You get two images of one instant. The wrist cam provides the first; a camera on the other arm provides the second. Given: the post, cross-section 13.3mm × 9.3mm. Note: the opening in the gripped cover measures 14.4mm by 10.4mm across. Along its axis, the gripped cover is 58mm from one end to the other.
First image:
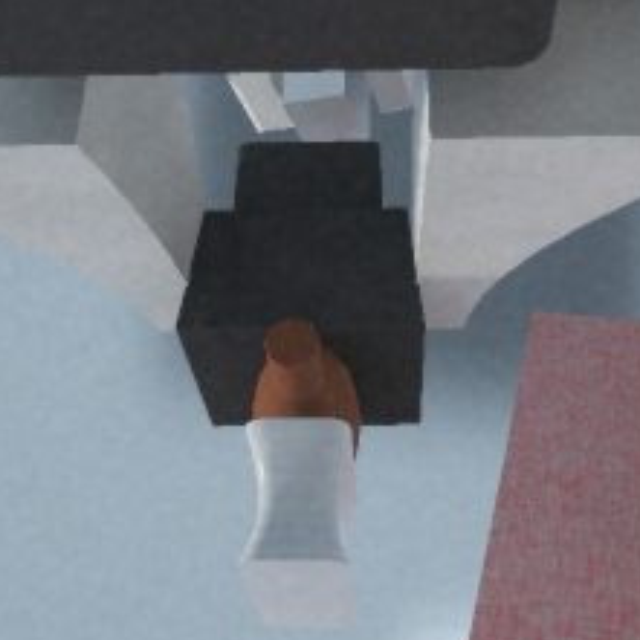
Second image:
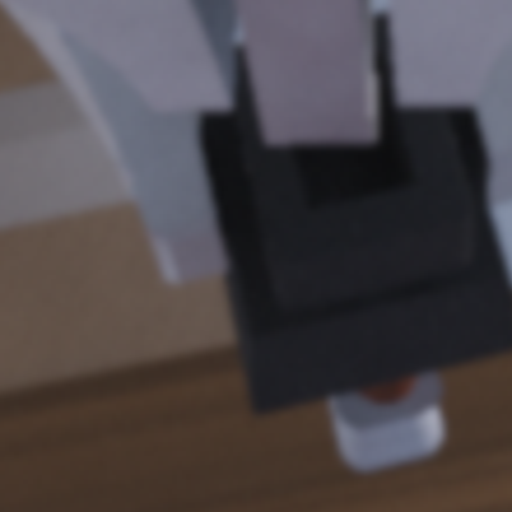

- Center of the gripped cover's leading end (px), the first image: [314, 189]
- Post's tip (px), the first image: [326, 126]
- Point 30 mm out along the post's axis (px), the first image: [320, 304]
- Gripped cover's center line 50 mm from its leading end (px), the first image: [304, 532]
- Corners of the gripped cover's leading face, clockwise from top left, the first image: [236, 141], [380, 139], [382, 232], [256, 234]
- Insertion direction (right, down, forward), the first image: [0.01, -0.86, 0.50]
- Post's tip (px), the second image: [320, 74]
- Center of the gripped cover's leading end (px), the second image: [344, 129]
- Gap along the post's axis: 11.2 mm
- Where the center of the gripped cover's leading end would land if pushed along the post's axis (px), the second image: [337, 73]
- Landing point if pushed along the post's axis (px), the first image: [316, 127]
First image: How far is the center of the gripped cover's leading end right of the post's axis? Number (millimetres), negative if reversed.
-1.4
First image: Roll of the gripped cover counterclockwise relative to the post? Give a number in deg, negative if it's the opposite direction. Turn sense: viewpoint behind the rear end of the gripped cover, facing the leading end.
-14
